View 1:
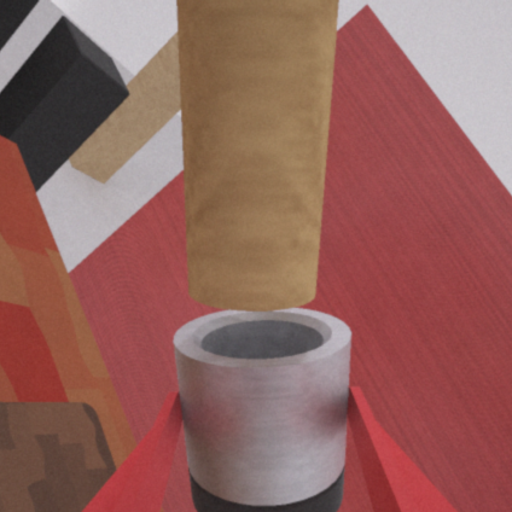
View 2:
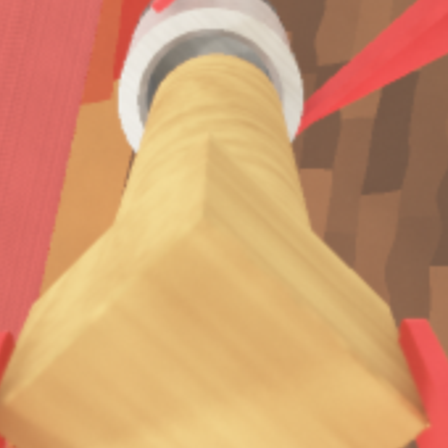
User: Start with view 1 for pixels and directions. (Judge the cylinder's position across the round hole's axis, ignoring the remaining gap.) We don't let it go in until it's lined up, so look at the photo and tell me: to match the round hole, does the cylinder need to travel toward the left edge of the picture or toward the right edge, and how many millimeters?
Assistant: Toward the right edge, 2.0 mm
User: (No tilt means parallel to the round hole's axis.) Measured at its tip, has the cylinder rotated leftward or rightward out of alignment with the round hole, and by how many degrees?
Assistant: Leftward, 3.4°
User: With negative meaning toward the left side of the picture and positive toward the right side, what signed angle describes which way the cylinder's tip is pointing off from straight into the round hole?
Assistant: -3.4°
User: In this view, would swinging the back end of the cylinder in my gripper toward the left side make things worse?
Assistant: No
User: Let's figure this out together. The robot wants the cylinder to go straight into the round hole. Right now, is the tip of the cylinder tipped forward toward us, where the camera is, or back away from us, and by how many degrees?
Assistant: Back away from us, 1.6 degrees.
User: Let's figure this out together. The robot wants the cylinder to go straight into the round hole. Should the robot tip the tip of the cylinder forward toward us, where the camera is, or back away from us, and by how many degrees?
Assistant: Forward toward us, 1.6 degrees.
